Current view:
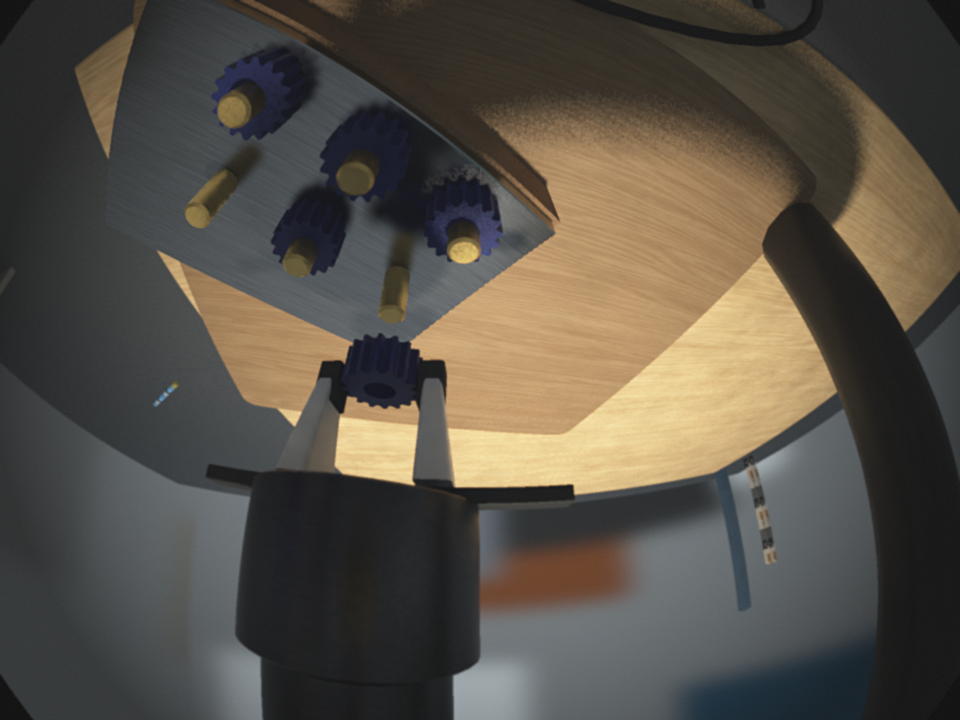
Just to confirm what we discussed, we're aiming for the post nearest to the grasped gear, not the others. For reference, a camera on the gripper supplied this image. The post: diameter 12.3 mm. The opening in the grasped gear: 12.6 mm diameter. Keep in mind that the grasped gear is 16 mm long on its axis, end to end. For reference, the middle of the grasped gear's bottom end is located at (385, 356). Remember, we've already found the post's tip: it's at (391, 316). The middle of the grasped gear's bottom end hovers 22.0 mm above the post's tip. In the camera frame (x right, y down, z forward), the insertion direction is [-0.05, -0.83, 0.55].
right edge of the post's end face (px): (402, 317)
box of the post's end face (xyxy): [380, 308, 402, 323]
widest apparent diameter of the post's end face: 22 px
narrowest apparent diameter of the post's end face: 14 px
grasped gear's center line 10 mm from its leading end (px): (381, 378)
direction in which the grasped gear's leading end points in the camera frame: [0.00, -0.83, 0.56]
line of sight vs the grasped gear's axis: 57 degrees
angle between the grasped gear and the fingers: 0 degrees
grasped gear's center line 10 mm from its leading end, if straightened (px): (382, 378)
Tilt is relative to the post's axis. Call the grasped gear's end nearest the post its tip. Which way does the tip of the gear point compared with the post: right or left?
Right
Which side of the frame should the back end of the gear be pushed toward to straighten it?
Right
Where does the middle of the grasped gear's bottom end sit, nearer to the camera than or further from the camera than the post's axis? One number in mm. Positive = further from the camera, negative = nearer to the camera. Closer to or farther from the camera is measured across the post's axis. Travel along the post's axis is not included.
-0.8
